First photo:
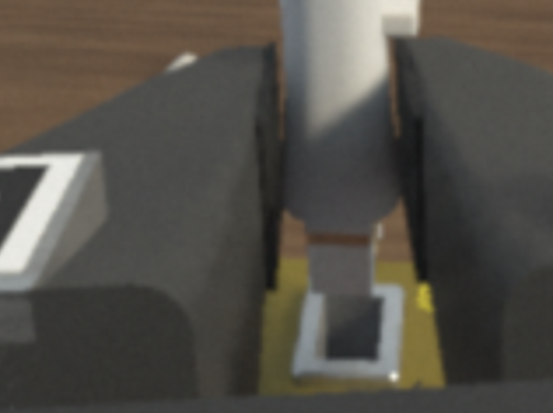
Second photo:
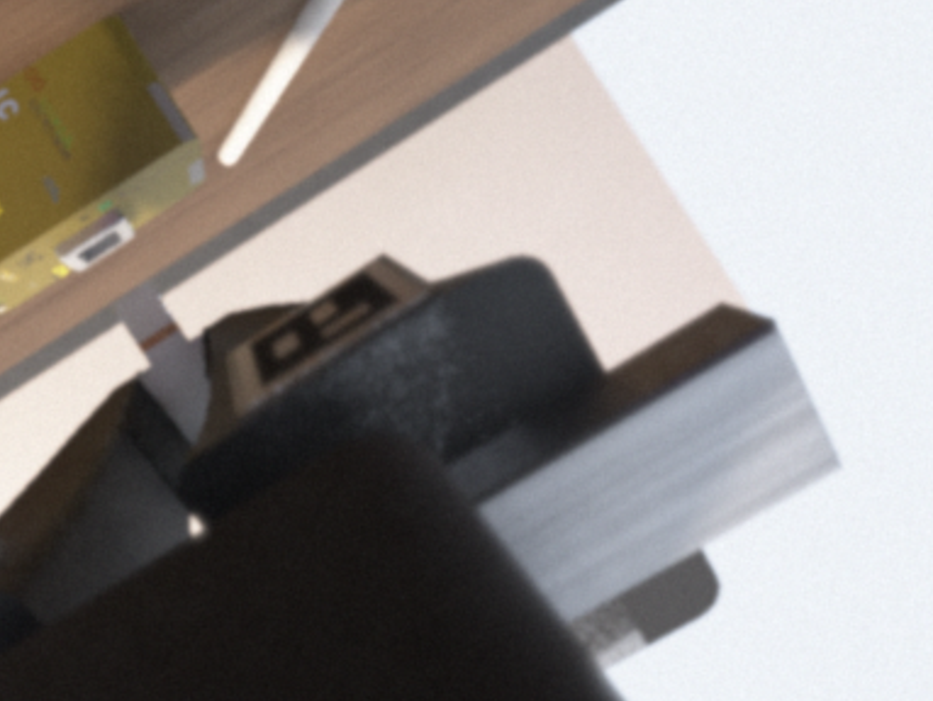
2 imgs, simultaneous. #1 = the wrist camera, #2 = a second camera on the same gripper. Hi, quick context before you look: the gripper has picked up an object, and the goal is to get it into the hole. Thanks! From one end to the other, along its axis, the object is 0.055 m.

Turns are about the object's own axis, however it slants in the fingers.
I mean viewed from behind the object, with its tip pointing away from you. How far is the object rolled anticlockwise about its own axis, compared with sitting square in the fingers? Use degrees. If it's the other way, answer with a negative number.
-7.0
